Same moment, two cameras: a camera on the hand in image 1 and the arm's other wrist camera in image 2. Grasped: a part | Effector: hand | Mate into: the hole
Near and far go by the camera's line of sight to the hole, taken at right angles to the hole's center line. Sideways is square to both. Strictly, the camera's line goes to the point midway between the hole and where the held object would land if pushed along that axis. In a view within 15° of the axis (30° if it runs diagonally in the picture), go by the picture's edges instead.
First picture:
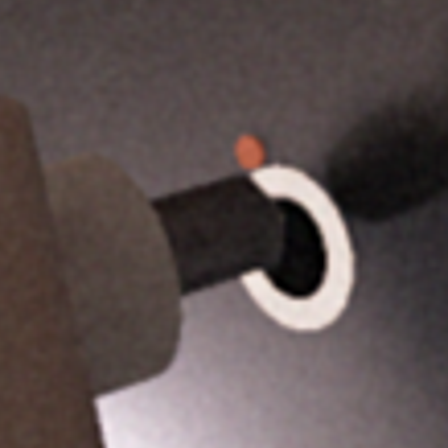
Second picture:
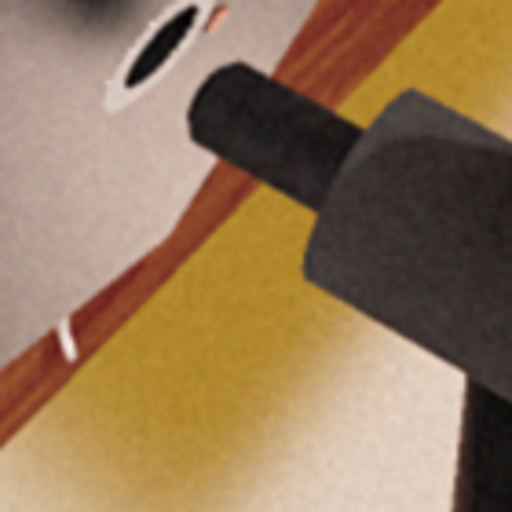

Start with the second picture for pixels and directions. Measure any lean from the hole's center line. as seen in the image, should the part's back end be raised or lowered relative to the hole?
it should be lowered.

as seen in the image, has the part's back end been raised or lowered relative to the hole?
it's been raised.

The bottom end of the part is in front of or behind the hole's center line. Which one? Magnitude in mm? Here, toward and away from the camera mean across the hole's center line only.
2.5 mm behind

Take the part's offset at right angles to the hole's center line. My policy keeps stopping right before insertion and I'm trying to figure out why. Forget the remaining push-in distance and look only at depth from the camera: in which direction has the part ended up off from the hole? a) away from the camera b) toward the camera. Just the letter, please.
a

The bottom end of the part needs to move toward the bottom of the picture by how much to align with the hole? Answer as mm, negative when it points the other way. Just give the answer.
-0.6

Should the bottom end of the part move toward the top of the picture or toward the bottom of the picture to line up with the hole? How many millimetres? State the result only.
0.6 mm up

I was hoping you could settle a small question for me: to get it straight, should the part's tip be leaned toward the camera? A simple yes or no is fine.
Yes

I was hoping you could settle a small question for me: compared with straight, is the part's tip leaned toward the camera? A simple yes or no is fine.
No
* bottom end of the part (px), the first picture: (262, 217)
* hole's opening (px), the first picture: (289, 246)
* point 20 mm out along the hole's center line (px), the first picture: (51, 304)
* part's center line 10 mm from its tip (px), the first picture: (129, 259)
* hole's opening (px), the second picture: (161, 46)
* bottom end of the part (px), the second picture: (207, 95)
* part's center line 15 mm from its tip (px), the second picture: (422, 217)
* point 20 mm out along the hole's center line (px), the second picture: (431, 261)
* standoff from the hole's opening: 3.4 mm
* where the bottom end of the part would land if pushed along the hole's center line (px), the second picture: (163, 60)
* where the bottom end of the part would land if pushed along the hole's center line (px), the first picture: (298, 209)

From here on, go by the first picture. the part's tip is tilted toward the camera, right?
yes

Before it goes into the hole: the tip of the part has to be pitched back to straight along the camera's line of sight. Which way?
Away from the lens
